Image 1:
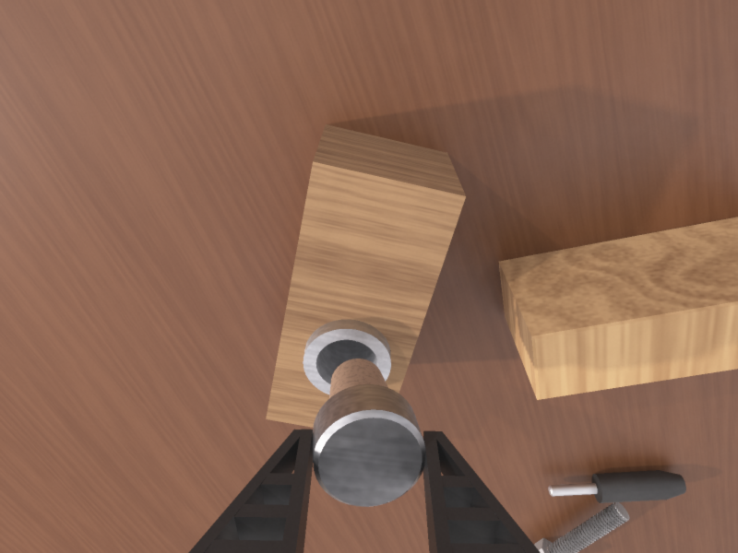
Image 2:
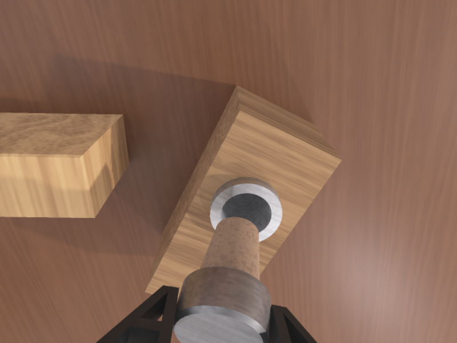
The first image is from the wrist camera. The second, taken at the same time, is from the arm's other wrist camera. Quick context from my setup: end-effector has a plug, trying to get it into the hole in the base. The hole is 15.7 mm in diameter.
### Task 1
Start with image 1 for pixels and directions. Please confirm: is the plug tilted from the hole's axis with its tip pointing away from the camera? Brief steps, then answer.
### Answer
If it were straight, the plug would be seen about 41° from end-on
It's seen about 29° from end-on
Its rear end leans 41 - 29 = 12° towards the camera, so its tip points away from the camera
=> yes

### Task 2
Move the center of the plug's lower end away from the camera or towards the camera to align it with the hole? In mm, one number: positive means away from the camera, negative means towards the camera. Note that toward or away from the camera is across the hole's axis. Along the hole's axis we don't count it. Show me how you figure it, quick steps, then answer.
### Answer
Image 1: tip at (357, 382), hole at (347, 364)
Image 2: tip at (237, 232), hole at (246, 215)
Let g be the gap along the axis, d the offset away from image 1's camera, and s the offset to the right in image 1
s ≈ 2.7 mm
In image 1 it looks 3.9 mm out along the axis: 0.63 g + 0.78 d - 0.01 s = 3.9
In image 2 it looks 4.7 mm out along the axis: 0.56 g - 0.76 d - 0.32 s = 4.7
Solving: g = 8.0 mm, d = -1.4 mm
=> +1.4

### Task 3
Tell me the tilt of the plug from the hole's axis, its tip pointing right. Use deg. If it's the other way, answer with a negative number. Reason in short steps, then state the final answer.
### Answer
Tip at (357, 382)
30 mm back along its center line: (370, 461)
If it were straight, that would be at (352, 487)
The difference has a component of 16.1 px right
At about 5.35 px/mm, that's 16.1 / 5.35 = 3.0 mm
Its rear end leans asin(3.0 / 30) = 6° that way, so its tip points left
=> -6

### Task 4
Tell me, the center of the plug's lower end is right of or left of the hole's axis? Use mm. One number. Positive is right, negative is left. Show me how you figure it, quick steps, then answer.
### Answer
Tip at (357, 382), hole at (347, 364)
Gap along the axis ≈ 8.0 mm
Pushed straight in, it lands at (357, 361)
Its miss has a component of 10.6 px right
Scale that way ≈ 3.96 px/mm
Offset = 10.6 / 3.96 = 2.7 mm
=> +2.7
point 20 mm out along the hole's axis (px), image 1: (343, 422)
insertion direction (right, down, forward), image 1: [0.01, -0.49, 0.87]
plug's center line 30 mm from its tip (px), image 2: (218, 336)
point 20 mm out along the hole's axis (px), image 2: (250, 259)
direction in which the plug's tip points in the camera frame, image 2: [0.15, -0.59, 0.80]
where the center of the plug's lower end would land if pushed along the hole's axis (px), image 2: (236, 216)

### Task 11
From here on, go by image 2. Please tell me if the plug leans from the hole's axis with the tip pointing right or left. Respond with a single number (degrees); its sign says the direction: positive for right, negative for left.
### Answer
+10

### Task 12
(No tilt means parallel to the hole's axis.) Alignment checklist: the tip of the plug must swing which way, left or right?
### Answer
left
